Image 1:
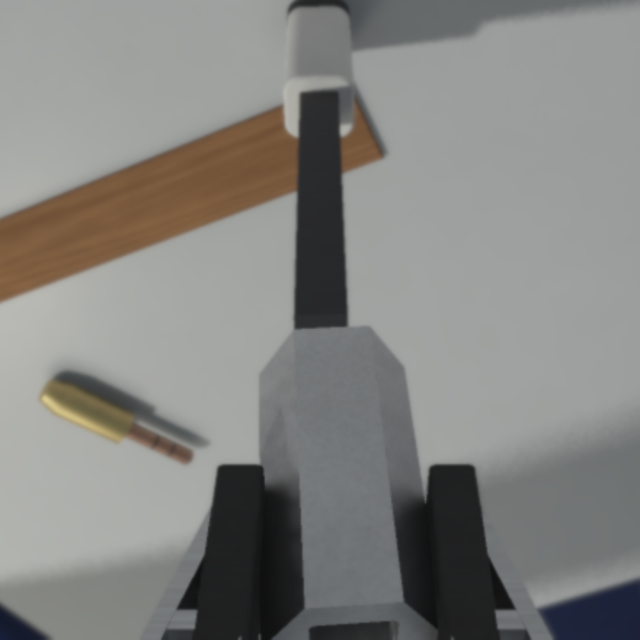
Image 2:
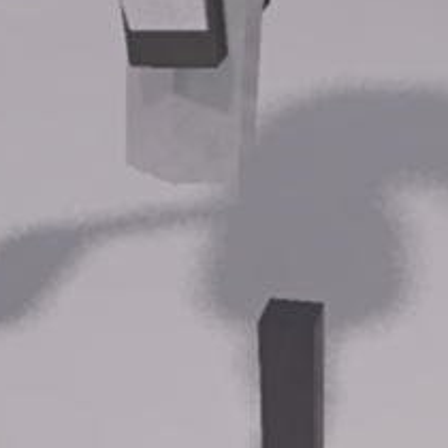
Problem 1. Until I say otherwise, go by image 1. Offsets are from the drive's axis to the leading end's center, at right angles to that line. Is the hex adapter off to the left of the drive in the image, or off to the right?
It's off to the right.

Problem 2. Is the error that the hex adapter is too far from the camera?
No

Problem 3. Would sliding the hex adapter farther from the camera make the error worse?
No

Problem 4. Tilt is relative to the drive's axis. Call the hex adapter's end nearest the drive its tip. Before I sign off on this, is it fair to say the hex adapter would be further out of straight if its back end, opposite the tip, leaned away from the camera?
Yes

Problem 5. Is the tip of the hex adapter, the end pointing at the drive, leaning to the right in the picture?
No

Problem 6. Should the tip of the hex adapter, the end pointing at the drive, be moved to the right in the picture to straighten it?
Yes
